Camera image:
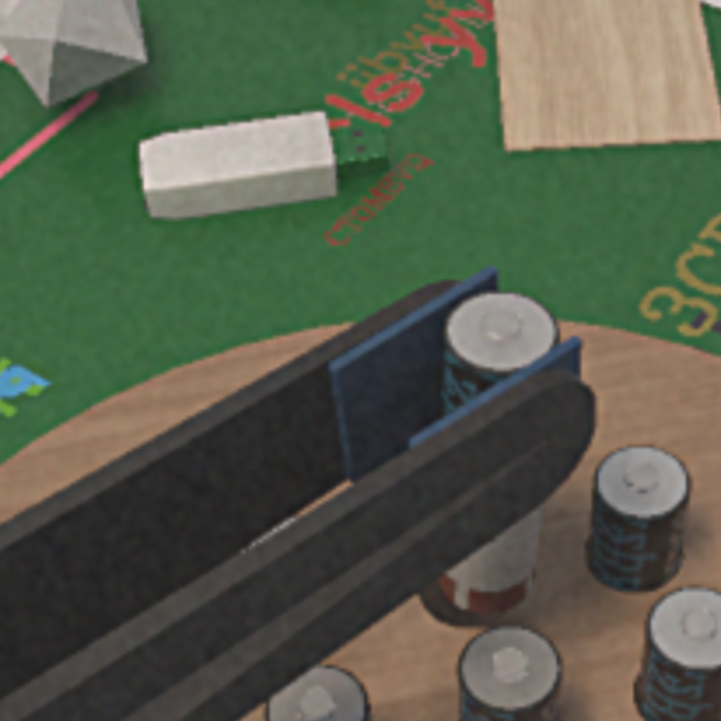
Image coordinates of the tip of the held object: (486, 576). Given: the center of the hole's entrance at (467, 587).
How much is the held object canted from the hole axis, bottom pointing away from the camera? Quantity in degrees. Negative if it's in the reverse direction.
-1
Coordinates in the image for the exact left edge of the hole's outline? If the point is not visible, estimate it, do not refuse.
(418, 589)
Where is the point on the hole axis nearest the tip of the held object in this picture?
(466, 557)
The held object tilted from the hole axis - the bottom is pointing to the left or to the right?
left
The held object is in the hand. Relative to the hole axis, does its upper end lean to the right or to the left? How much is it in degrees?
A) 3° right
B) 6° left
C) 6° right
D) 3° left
A
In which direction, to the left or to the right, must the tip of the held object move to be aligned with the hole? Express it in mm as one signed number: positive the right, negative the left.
-2.9
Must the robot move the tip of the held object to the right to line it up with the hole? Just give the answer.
no
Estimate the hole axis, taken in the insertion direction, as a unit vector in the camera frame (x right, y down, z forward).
[0.04, 0.54, 0.84]
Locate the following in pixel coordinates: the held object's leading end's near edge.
(487, 615)
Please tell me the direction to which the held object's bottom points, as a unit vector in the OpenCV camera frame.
[0.00, 0.56, 0.83]
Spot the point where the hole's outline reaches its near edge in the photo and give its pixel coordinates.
(468, 629)
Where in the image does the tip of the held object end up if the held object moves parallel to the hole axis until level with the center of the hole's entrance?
(487, 606)
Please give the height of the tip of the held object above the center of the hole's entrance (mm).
7.9
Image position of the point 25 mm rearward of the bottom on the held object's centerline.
(493, 465)
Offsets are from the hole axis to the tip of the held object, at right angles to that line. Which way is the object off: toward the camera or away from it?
Toward the camera, 3.6 mm.
